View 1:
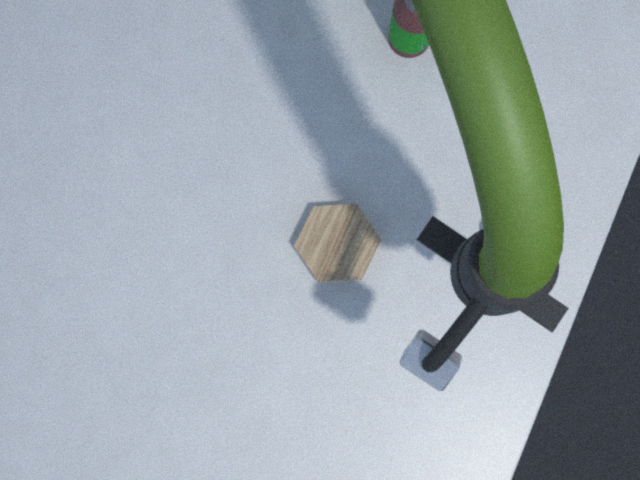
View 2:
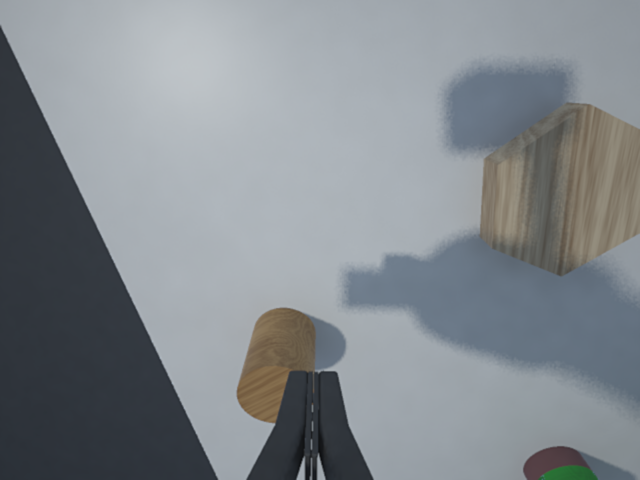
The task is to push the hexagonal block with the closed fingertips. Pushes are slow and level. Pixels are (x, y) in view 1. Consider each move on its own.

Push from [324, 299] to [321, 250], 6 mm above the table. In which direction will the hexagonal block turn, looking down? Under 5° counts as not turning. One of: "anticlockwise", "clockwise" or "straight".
clockwise

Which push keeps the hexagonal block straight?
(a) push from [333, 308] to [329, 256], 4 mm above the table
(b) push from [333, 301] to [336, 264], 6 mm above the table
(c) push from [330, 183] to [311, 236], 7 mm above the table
(b)

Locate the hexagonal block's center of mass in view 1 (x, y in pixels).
[337, 243]

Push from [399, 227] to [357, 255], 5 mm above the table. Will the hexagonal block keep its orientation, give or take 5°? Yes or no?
No

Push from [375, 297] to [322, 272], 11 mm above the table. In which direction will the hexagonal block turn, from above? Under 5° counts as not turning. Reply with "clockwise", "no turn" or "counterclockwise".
clockwise

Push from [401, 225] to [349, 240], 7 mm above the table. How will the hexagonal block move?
It slides along with almost no turn.
